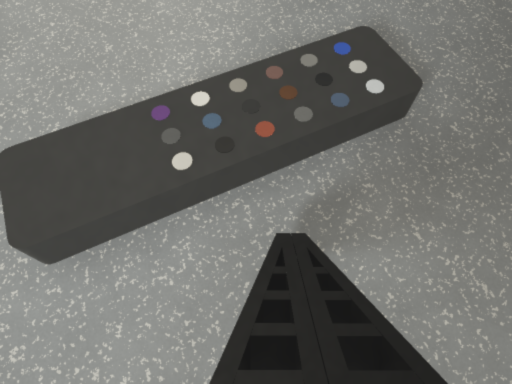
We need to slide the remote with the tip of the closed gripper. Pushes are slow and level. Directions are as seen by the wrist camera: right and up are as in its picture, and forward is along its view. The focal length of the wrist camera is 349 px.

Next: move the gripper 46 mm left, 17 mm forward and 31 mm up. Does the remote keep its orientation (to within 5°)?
No.

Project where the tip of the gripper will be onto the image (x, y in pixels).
(163, 161)

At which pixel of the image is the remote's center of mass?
(224, 131)

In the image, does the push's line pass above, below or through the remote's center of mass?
Below it

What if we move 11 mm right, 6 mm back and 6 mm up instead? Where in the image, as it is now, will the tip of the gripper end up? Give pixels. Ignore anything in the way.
(327, 233)

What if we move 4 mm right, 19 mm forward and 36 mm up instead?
(295, 146)

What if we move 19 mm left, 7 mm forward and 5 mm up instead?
(234, 232)
